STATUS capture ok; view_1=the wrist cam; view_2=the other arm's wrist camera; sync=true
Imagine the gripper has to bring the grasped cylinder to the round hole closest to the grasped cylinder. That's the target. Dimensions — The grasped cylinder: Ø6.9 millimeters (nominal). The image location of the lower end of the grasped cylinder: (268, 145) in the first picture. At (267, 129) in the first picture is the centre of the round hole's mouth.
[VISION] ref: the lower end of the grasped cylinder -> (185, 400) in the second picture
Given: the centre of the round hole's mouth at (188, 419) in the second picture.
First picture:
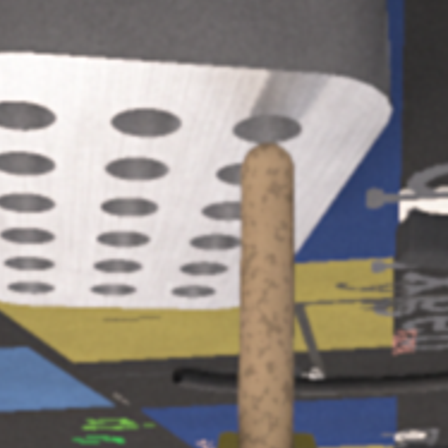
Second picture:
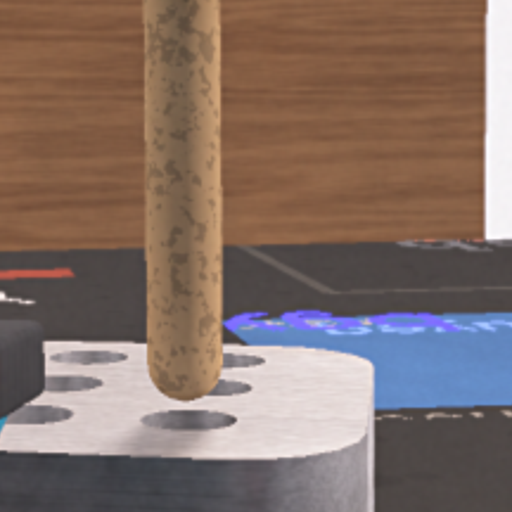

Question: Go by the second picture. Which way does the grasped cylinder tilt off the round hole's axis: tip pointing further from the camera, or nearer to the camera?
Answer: Nearer

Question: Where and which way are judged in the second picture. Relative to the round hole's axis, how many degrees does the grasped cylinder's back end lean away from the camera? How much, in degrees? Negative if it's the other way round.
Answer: 2

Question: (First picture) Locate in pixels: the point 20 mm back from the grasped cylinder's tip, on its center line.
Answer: (267, 298)

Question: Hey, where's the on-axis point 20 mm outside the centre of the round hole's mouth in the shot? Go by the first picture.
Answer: (272, 283)

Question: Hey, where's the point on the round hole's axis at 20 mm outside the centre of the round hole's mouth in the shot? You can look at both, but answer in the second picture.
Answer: (187, 204)

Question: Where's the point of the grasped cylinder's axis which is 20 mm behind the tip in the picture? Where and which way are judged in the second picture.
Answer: (183, 183)

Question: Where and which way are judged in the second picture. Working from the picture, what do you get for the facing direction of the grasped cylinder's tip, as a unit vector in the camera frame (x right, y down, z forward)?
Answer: [0.01, 1.00, 0.06]

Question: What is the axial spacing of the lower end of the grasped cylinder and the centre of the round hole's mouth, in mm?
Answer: 1.9

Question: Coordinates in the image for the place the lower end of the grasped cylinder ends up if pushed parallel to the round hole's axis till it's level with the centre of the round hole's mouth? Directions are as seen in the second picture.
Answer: (185, 420)

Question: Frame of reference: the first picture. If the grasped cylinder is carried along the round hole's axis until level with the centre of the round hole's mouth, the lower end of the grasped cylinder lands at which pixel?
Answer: (267, 131)
